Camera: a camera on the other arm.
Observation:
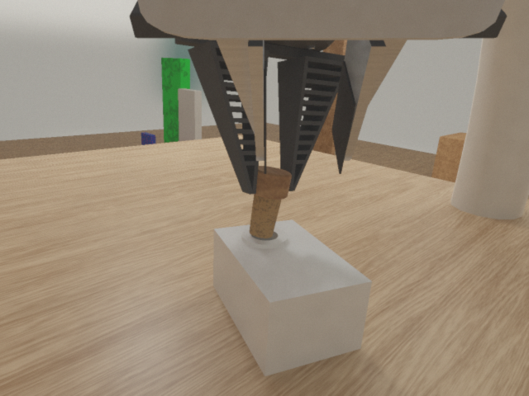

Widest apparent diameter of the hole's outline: 27 px
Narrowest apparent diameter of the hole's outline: 11 px
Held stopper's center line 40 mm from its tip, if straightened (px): (264, 172)
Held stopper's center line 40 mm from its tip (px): (272, 172)
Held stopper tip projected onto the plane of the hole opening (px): (260, 235)

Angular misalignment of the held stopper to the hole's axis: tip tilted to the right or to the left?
Left
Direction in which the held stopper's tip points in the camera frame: [-0.18, 0.95, 0.26]
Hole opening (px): (264, 234)

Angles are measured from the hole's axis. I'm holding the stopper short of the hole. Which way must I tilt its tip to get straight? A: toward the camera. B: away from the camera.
B

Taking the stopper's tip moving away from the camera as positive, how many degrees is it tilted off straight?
-4°
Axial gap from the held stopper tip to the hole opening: 1.1 mm
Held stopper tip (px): (260, 233)

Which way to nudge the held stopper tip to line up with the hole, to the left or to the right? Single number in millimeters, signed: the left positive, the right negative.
-2.5

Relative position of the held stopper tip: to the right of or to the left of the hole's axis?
Left
